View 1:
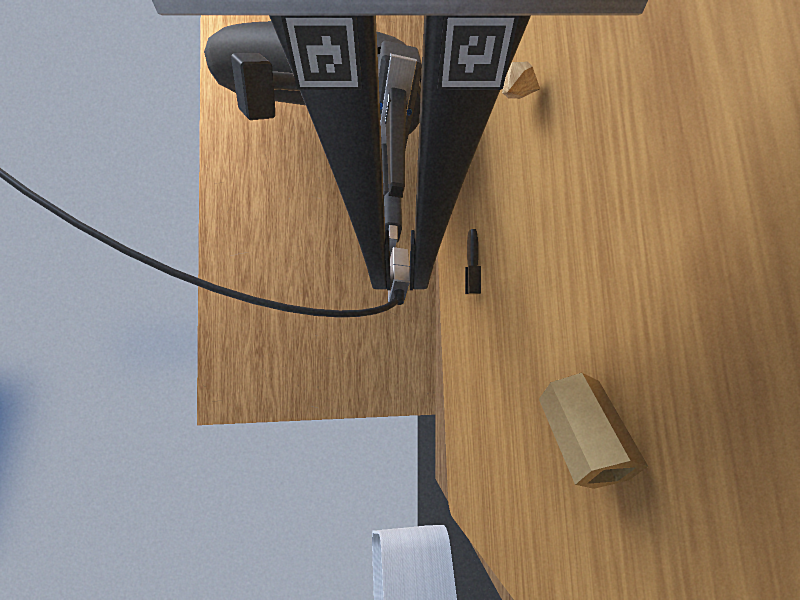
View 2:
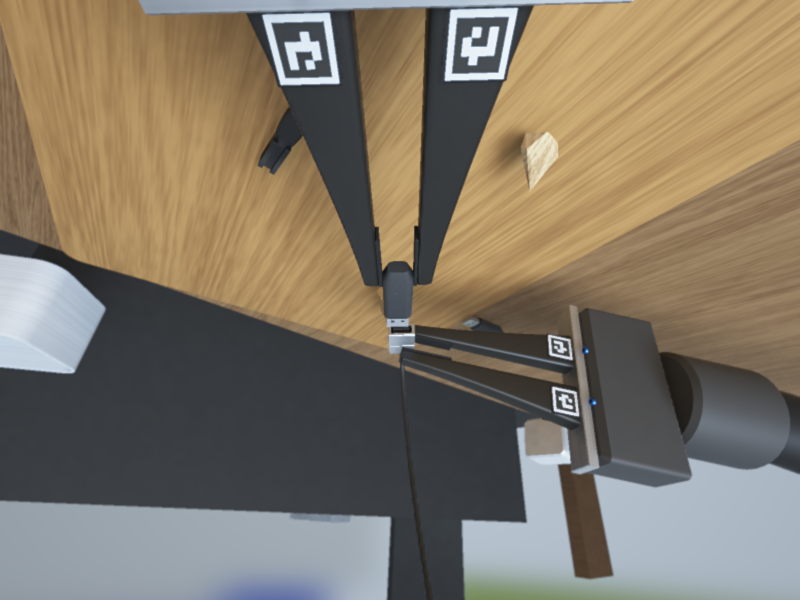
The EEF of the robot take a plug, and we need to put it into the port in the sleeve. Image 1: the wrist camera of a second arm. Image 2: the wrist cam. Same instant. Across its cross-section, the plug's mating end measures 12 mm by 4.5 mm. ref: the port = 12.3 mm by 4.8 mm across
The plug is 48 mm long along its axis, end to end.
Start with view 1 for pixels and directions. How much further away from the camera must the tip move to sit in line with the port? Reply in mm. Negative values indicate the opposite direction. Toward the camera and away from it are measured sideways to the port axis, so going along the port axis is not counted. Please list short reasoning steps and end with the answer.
View 1: tip at (391, 247), port at (397, 259)
View 2: tip at (397, 323), port at (401, 329)
Let g be the gap along the axis, d the offset away from view 1's camera, and s the offset to the right in view 1
s ≈ -3.1 mm
In view 1 it looks 6.5 mm out along the axis: 0.64 g - 0.77 d - 0.01 s = 6.5
In view 2 it looks -2.0 mm across the axis (right is positive): -0.98 d + 0.19 s = -2.0
Solving: g = 11.8 mm, d = 1.4 mm
Answer: -1.4
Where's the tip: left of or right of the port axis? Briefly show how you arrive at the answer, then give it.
Tip at (391, 247), port at (397, 259)
Gap along the axis ≈ 11.7 mm
Pushed straight in, it lands at (391, 261)
Its miss has a component of 6.2 px left
Scale that way ≈ 1.95 px/mm
Offset = 6.2 / 1.95 = 3.2 mm
Answer: left
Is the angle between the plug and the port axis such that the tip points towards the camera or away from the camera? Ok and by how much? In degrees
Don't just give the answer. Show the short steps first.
Tip at (391, 247)
30 mm back along its center line: (391, 215)
If it were straight, that would be at (390, 215)
The difference has a component of 0.9 px towards the camera
At about 1.45 px/mm, that's 0.9 / 1.45 = 0.6 mm
Its back end leans asin(0.6 / 30) = 1° that way, so its tip points away from the camera
Answer: away, 1°
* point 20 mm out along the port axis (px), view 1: (396, 236)
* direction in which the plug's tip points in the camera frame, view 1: [0.01, 0.74, -0.68]
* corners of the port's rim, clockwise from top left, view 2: (390, 326), (411, 325), (412, 332), (390, 333)
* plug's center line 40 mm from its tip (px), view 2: (397, 278)
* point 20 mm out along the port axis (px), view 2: (400, 311)
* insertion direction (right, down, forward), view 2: [0.01, 0.56, 0.83]
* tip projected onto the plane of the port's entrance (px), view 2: (397, 333)
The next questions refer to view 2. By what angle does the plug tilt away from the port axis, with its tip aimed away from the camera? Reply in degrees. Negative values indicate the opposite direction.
-1
